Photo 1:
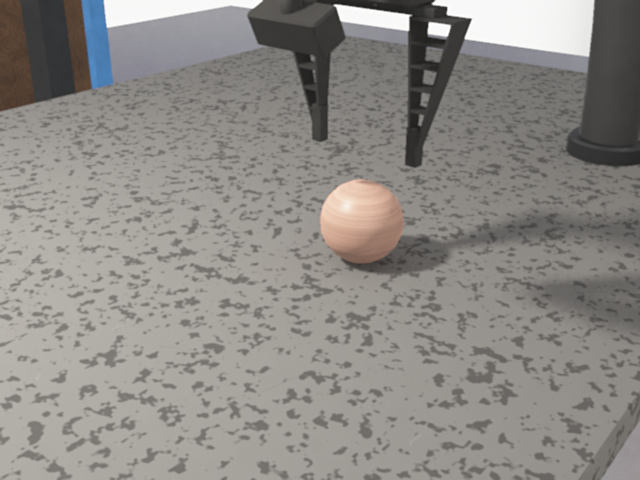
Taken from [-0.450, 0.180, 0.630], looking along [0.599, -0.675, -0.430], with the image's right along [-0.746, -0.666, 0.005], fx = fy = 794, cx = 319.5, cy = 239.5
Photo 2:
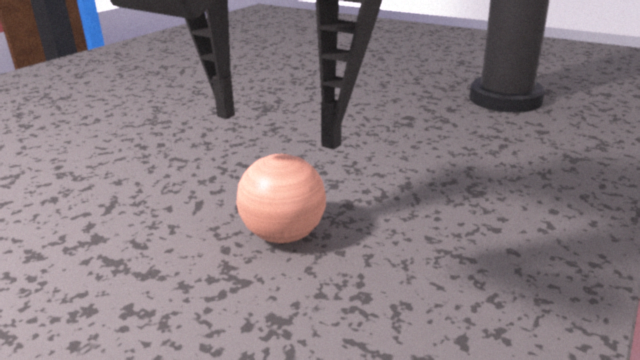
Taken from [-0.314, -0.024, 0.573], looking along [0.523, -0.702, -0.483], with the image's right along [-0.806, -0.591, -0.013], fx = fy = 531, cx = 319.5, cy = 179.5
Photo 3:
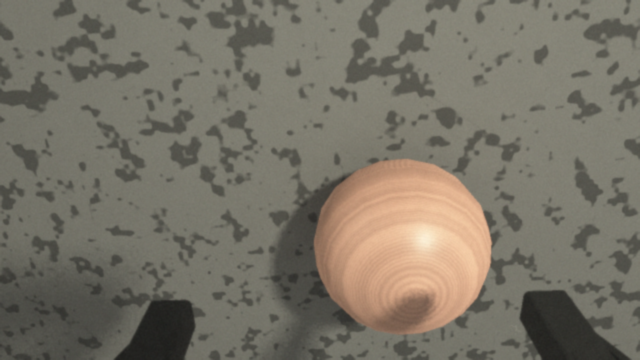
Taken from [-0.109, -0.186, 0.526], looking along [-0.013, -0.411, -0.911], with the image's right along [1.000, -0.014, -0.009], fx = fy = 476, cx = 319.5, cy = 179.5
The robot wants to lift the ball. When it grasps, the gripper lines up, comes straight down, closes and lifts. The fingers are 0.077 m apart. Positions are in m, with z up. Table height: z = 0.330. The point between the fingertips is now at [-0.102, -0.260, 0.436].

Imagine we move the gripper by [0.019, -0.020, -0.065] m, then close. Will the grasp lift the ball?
Yes
